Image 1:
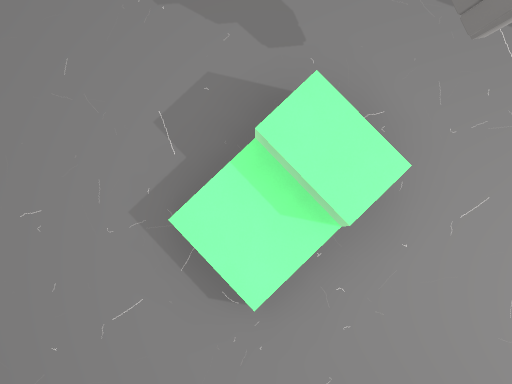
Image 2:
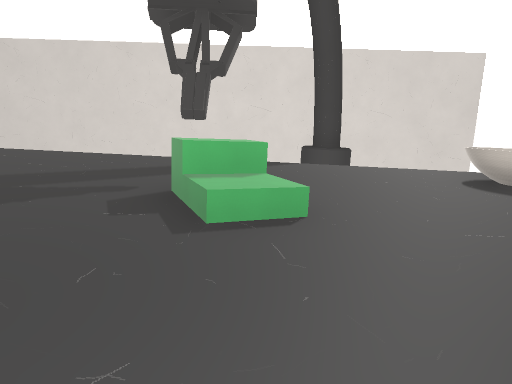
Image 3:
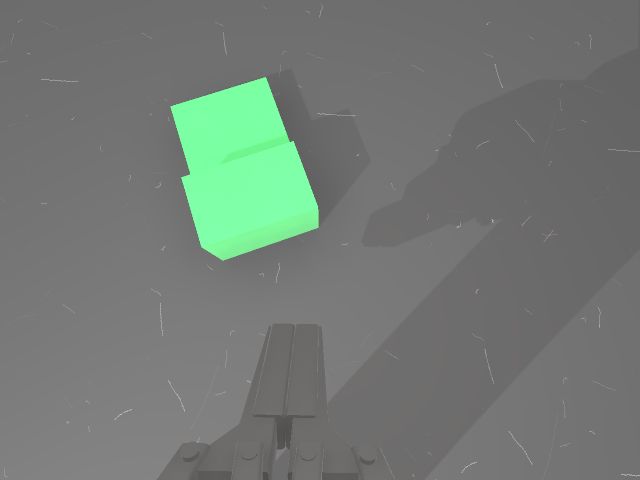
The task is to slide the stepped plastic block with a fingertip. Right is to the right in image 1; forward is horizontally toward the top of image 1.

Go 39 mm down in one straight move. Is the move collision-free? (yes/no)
yes
